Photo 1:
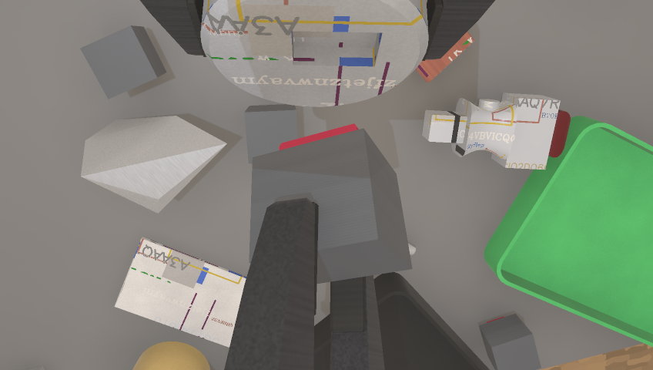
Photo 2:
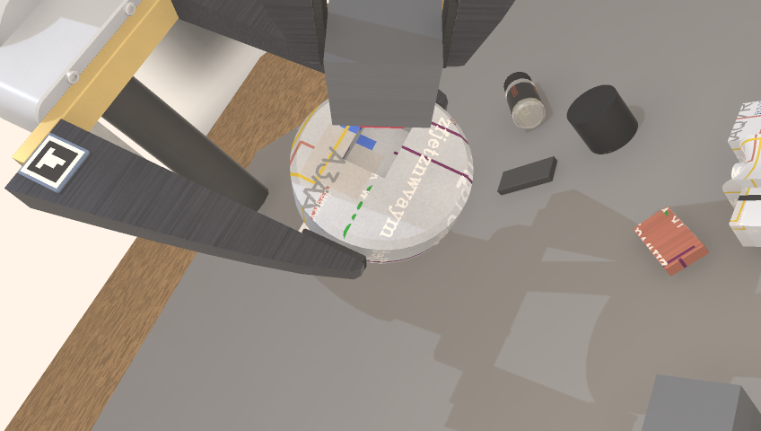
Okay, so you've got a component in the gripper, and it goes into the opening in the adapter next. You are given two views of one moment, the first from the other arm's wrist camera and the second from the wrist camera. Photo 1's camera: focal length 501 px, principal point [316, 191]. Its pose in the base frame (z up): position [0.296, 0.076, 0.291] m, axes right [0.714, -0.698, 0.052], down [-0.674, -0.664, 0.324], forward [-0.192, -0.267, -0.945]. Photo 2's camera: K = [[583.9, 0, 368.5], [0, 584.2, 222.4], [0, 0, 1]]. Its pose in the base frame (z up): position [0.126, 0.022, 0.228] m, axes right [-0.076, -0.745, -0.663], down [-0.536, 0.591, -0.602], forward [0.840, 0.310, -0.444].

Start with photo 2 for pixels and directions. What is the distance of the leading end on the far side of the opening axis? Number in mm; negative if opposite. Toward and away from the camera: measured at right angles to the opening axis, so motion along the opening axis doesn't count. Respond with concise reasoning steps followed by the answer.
Photo 2: leading end at [382, 101], opening at [378, 141]
Photo 1: leading end at [326, 144], opening at [335, 49]
Let g be the gap along the axis, d the offset away from photo 2's camera, and s the offset to the right in photo 2
s ≈ -0.5 mm
In photo 2 it looks 11.2 mm out along the axis: 0.49 g + 0.87 d = 11.2
In photo 1 it looks 22.0 mm out along the axis: 0.83 g - 0.16 d + 0.53 s = 22.0
Solving: g = 26.4 mm, d = -2.0 mm
Answer: -2.0
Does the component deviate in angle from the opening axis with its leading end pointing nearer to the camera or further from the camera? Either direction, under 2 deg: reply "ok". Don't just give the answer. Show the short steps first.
Leading end at [382, 101]
30 mm back along its center line: [384, 19]
If it were straight, that would be at [391, 29]
The difference has a component of 9.8 px further from the camera
At about 3.42 px/mm, that's 9.8 / 3.42 = 2.9 mm
Its rear end leans asin(2.9 / 30) = 6° that way, so its leading end points nearer to the camera
Answer: Nearer
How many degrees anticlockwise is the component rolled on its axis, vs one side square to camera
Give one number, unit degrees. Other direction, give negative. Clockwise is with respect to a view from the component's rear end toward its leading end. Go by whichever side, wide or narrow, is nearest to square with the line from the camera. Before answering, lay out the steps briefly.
Across its leading end, its midline runs from [361, 100] to [403, 101]
Square to the camera, that would run from [361, 100] to [403, 101]
So it's rolled about 0°
Answer: 0
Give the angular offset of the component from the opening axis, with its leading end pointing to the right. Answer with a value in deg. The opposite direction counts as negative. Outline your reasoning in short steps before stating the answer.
Leading end at [382, 101]
30 mm back along its center line: [384, 19]
If it were straight, that would be at [391, 29]
The difference has a component of 8.1 px to the left
At about 4.25 px/mm, that's 8.1 / 4.25 = 1.9 mm
Its rear end leans asin(1.9 / 30) = 4° that way, so its leading end points to the right
Answer: 4
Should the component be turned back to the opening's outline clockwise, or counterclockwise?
clockwise
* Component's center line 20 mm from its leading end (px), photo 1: [332, 221]
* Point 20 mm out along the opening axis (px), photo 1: [335, 120]
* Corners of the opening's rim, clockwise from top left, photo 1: [291, 31], [382, 32], [374, 66], [293, 65]
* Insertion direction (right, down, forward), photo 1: [0.01, -0.95, 0.31]
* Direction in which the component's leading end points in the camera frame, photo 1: [-0.06, -0.92, 0.39]
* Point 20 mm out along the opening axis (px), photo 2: [383, 107]
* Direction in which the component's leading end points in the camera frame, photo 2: [0.00, 0.46, 0.89]
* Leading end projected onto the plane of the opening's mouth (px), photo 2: [376, 146]
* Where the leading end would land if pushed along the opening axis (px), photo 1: [327, 50]
